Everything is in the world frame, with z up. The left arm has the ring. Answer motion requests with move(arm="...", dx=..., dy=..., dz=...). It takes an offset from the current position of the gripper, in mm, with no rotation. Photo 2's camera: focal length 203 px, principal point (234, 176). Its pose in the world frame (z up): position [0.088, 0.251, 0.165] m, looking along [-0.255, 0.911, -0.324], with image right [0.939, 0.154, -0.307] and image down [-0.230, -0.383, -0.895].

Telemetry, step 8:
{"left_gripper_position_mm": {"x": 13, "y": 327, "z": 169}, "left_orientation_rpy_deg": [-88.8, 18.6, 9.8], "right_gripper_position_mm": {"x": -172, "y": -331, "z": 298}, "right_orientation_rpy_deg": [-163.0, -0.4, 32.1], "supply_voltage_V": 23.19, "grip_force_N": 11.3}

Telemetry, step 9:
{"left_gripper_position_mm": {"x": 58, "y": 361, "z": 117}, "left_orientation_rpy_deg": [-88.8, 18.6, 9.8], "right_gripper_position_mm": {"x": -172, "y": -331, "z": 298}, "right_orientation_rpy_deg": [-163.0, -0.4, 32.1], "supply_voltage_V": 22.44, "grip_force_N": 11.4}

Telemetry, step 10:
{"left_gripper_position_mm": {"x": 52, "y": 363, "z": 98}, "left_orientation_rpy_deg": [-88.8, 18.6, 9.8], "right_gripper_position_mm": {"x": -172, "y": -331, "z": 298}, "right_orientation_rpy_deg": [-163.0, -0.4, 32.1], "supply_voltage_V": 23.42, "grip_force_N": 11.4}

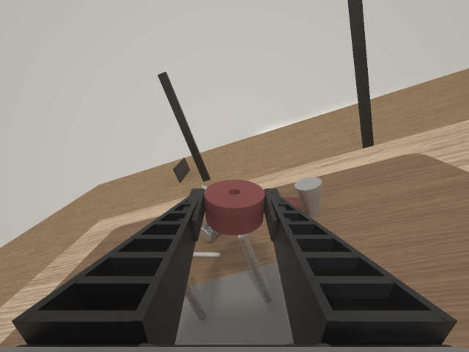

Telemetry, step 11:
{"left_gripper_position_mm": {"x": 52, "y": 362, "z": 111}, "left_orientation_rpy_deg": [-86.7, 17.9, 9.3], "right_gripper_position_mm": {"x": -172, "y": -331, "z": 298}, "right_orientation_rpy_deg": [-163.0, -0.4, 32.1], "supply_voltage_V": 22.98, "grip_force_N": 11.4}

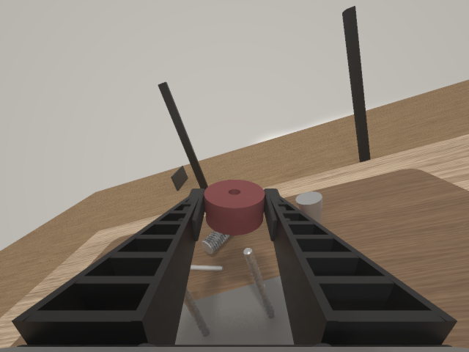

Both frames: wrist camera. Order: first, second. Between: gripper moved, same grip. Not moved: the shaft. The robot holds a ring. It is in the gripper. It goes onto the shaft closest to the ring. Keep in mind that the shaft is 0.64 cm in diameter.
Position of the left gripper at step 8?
{"x": 13, "y": 327, "z": 169}
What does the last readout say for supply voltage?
22.98 V
